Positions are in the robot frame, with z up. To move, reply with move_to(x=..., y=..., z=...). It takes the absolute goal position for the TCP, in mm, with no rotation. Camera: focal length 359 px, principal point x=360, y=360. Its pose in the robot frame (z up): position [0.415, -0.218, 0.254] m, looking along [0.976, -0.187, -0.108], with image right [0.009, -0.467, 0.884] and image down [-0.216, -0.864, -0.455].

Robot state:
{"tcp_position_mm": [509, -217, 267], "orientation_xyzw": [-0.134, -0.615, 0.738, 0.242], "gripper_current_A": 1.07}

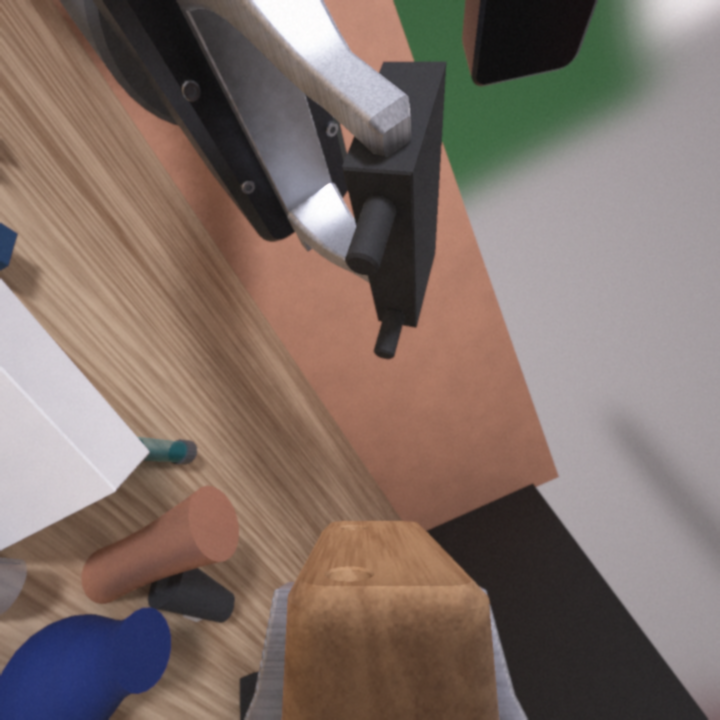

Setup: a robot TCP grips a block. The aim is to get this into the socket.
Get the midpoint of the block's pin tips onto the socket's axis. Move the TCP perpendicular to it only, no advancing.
move_to(x=515, y=-217, z=261)

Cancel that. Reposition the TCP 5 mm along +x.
move_to(x=514, y=-217, z=267)
